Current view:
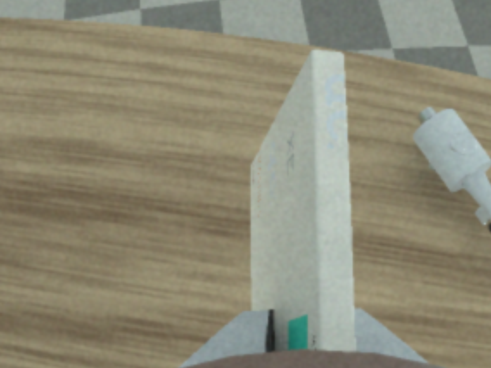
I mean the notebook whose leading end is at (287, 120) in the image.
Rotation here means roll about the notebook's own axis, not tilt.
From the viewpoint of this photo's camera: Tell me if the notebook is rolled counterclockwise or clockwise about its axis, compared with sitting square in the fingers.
clockwise

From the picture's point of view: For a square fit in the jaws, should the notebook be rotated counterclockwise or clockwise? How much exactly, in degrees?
counterclockwise, 14.0°

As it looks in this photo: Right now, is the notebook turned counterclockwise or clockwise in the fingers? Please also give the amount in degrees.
clockwise, 14.0°

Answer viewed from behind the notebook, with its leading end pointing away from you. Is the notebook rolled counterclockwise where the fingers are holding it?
no
